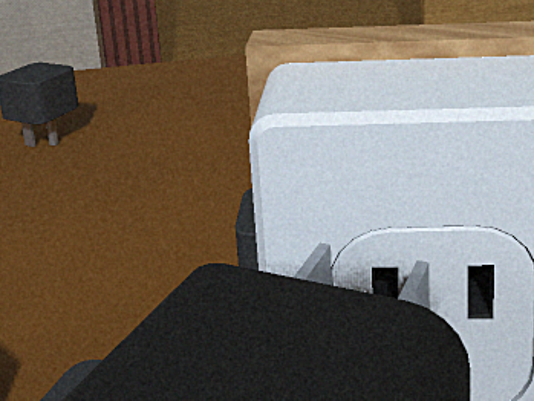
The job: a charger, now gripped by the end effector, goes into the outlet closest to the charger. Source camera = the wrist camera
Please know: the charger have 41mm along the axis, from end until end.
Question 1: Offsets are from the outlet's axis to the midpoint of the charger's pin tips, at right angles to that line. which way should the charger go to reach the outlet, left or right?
right
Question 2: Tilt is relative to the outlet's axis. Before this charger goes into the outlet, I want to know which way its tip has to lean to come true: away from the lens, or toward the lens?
Toward the lens
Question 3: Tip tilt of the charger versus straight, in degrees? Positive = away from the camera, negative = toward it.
+3°
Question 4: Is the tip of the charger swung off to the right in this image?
Yes.
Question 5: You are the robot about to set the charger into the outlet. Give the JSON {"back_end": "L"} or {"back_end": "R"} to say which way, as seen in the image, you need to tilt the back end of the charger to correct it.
{"back_end": "R"}
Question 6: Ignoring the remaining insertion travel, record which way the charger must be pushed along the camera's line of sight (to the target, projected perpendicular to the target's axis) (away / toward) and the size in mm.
Away, 8 mm
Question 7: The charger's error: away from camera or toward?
Toward the camera.
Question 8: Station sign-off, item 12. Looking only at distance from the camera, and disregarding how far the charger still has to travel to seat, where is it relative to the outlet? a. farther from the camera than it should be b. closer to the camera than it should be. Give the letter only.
b
